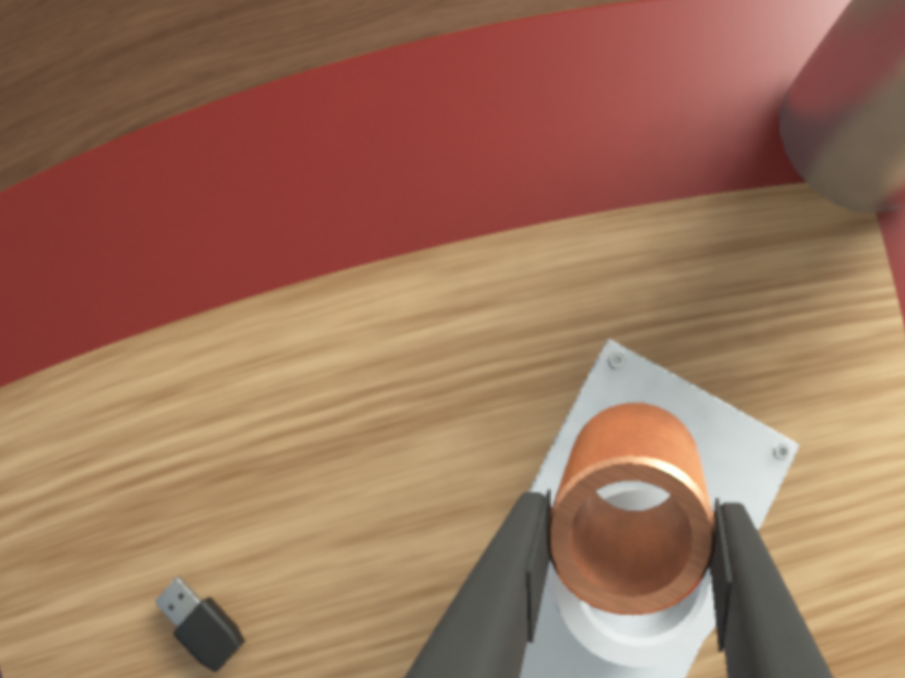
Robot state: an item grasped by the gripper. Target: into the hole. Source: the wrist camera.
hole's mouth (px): (644, 579)
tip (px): (634, 466)
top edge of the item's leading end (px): (634, 402)
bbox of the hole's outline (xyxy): [583, 517, 703, 639]
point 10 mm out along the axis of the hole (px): (651, 583)
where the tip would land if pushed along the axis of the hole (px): (626, 466)
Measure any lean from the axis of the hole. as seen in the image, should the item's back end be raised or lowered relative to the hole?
it should be raised.
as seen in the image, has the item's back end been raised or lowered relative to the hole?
it's been lowered.
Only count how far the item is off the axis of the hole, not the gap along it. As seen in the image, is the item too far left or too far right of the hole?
Too far left
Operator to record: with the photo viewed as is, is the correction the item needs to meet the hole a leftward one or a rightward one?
Rightward
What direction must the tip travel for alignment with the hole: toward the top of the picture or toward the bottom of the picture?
down
